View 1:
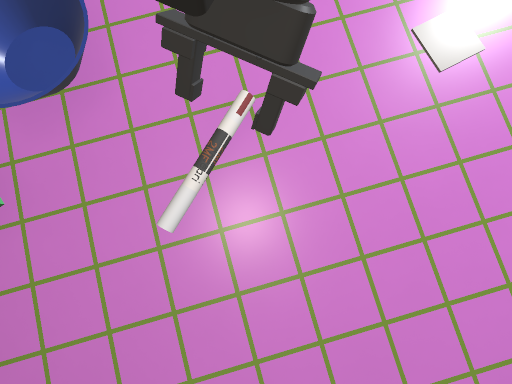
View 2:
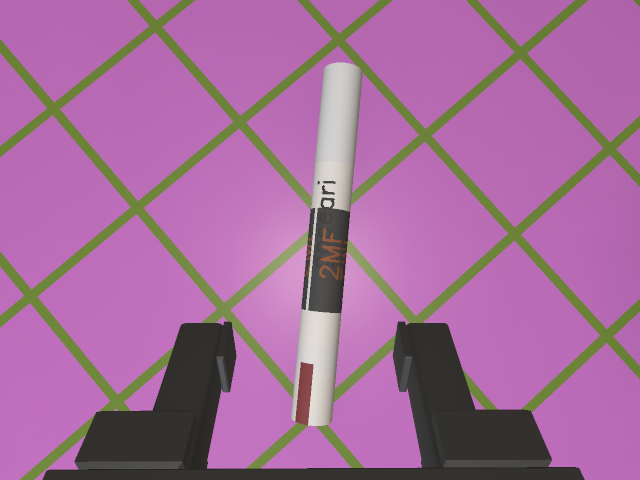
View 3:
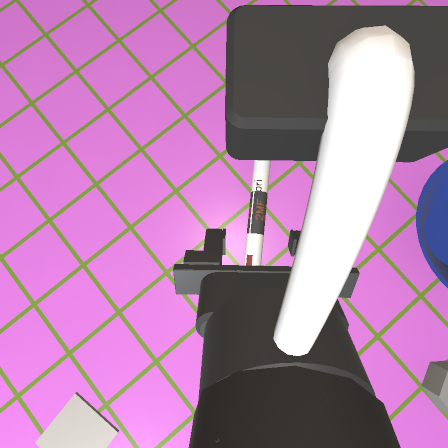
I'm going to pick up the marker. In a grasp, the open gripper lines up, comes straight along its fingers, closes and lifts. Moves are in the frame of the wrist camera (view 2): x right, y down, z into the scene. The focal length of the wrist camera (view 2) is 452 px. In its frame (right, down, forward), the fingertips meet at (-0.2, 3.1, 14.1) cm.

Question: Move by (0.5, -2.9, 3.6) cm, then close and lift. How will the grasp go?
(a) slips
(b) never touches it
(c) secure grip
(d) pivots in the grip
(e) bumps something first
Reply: c

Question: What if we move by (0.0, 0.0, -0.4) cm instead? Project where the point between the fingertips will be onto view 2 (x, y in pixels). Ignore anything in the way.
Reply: (314, 340)

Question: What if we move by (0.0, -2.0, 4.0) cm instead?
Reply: (315, 267)

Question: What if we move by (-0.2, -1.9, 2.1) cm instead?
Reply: (309, 272)

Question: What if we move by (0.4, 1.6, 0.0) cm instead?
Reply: (328, 389)
